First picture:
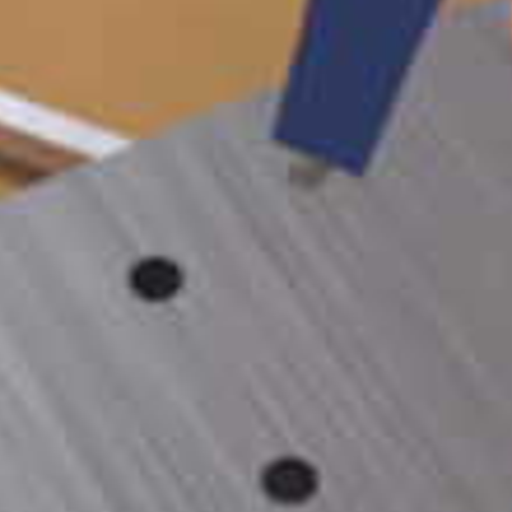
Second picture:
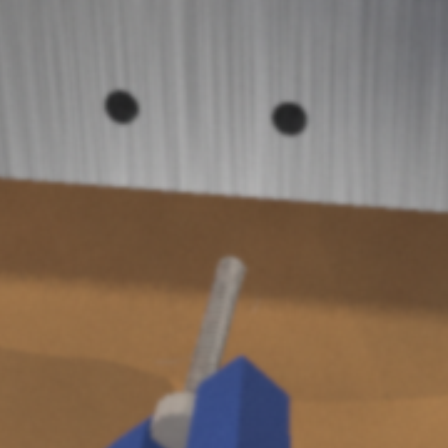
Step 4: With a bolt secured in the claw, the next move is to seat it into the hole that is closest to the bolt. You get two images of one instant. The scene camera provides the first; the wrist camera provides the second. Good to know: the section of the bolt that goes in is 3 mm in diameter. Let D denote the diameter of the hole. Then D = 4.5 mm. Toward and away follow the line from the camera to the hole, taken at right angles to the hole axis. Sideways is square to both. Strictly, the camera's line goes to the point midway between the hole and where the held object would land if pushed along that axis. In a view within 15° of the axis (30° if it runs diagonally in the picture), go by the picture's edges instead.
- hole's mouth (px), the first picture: [289, 480]
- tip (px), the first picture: [306, 172]
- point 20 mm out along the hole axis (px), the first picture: [293, 324]
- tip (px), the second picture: [232, 266]
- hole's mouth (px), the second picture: [289, 119]
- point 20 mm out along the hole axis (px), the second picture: [258, 190]
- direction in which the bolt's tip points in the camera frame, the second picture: [0.18, -0.81, 0.57]
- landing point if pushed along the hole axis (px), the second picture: [295, 120]
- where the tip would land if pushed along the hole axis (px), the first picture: [298, 478]
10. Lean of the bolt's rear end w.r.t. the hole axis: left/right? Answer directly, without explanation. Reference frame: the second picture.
right
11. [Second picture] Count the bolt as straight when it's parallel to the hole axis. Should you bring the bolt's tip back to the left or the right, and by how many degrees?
The right, 6°
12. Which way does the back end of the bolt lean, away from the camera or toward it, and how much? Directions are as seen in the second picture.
Away from the camera, 15 degrees.
